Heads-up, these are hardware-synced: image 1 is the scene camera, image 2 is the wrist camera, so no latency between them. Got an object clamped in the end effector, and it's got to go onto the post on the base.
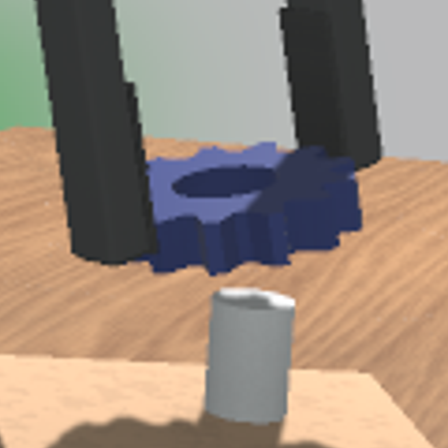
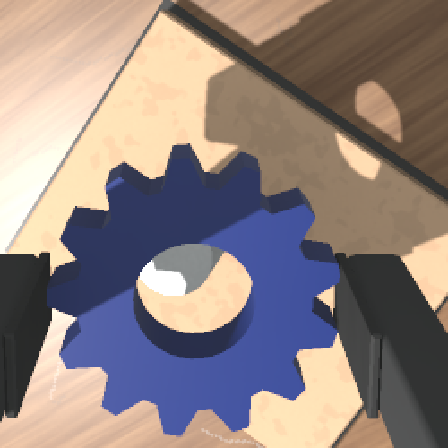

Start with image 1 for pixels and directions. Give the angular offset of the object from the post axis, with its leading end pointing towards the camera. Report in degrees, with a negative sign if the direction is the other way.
-5

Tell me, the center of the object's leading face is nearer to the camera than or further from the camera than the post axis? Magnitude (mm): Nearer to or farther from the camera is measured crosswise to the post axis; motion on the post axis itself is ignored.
4.3 mm nearer

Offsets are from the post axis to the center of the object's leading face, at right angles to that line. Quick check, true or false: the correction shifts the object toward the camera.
False
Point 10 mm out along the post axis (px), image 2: [157, 274]
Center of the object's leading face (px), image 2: [194, 279]
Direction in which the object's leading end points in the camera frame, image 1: [0.17, 0.97, 0.16]
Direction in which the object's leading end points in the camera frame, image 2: [0.00, -0.19, 0.98]
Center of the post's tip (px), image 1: [253, 299]

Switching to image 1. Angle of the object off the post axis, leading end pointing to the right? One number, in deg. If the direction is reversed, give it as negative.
+11

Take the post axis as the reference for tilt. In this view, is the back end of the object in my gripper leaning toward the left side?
Yes
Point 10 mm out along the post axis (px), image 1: [258, 236]
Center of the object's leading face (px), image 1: [232, 232]

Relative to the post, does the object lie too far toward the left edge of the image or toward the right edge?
It lies too far toward the left edge.
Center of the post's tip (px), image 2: [172, 256]
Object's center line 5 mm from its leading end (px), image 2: [194, 292]
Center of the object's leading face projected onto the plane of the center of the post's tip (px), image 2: [209, 257]
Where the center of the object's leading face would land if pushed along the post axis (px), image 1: [226, 303]
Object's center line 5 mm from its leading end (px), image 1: [227, 201]

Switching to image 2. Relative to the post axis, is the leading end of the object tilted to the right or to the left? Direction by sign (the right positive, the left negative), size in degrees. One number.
-12

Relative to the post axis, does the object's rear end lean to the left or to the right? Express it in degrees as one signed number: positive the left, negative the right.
-12
